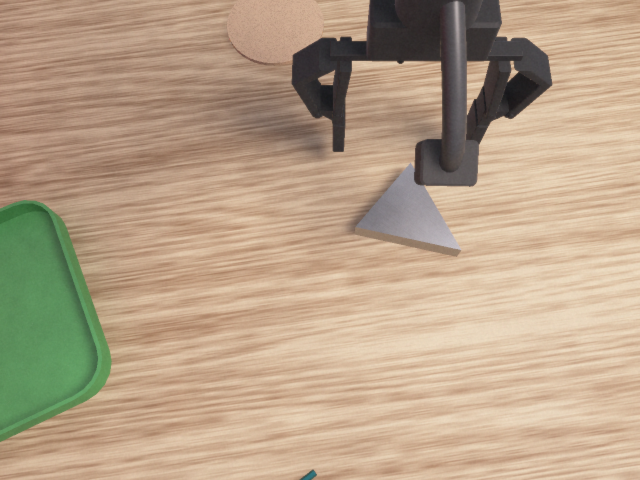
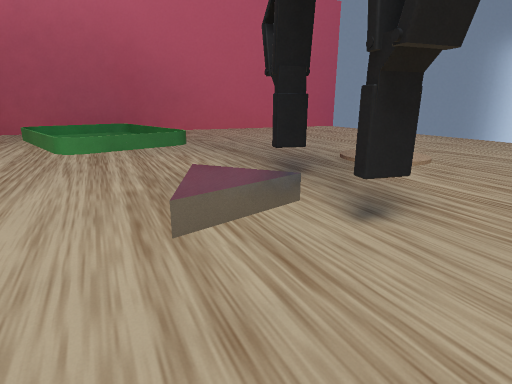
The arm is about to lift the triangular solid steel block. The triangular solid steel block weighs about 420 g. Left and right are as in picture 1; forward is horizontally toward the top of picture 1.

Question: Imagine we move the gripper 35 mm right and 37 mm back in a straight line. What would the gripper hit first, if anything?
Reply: Nothing
